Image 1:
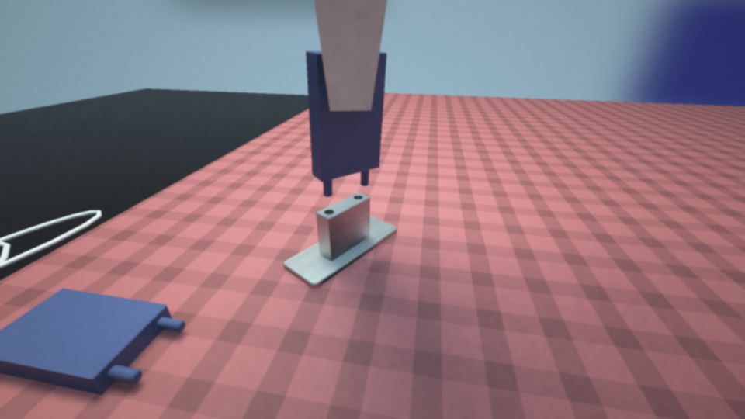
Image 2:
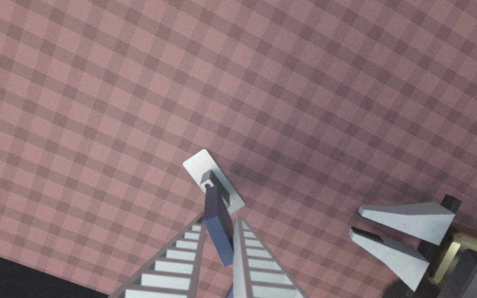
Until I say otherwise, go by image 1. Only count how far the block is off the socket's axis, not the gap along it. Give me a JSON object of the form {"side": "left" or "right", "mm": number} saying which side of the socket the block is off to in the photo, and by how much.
{"side": "right", "mm": 1.7}
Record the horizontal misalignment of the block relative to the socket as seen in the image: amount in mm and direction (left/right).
1.7 mm right
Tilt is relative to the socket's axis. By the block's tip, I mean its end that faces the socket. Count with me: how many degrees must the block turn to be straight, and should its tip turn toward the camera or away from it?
2 degrees, toward the camera.
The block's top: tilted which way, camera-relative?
Toward the camera.
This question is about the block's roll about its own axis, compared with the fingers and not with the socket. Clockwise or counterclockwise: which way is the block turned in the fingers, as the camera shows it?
counterclockwise
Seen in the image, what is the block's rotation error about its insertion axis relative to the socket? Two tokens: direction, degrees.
clockwise 13
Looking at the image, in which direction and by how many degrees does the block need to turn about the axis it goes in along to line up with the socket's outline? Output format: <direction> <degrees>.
counterclockwise 13
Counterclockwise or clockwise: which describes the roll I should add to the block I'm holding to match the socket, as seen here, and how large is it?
Counterclockwise, 13°.
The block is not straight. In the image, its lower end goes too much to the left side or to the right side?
left
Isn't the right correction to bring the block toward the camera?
No
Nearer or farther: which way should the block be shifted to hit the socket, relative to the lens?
Farther
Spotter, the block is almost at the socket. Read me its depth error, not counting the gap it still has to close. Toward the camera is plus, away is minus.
+3.6 mm
